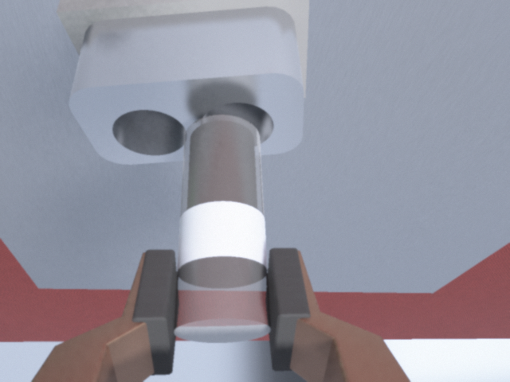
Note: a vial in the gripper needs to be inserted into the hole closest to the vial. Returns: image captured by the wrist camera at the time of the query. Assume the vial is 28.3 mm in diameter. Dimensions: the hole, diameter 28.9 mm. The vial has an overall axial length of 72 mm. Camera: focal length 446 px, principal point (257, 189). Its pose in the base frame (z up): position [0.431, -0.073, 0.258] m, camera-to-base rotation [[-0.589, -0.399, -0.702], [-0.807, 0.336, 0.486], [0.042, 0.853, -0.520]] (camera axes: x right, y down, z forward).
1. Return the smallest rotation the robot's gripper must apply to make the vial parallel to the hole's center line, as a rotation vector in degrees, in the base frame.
[0, 0, 0]
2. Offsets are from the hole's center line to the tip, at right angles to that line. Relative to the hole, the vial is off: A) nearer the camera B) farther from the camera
A
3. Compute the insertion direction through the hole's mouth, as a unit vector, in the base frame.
[0.00, 0.00, -1.00]
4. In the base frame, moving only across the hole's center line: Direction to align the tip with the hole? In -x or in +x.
-x
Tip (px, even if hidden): (222, 137)
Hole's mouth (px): (237, 127)
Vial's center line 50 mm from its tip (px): (222, 261)
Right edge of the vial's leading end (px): (255, 137)
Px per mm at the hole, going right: 2.5
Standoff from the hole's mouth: 7.5 mm
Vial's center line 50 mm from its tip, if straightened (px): (222, 261)
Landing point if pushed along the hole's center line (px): (222, 122)
